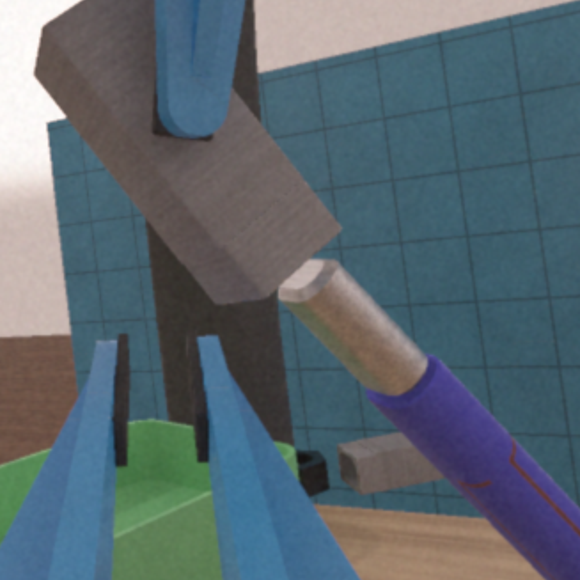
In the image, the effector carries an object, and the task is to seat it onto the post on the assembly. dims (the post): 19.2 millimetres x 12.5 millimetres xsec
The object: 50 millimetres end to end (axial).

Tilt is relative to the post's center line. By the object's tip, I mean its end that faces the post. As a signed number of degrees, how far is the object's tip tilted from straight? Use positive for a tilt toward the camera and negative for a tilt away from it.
+8°
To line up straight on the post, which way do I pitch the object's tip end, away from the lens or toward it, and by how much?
Away from the lens, 8°
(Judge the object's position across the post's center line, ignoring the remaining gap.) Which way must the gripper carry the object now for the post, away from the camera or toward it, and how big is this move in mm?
Away from the camera, 41.9 mm.
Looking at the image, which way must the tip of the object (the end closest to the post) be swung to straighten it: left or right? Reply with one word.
right
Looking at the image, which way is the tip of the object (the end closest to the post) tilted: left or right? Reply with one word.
left
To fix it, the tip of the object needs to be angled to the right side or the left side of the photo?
It needs to be angled to the right side.
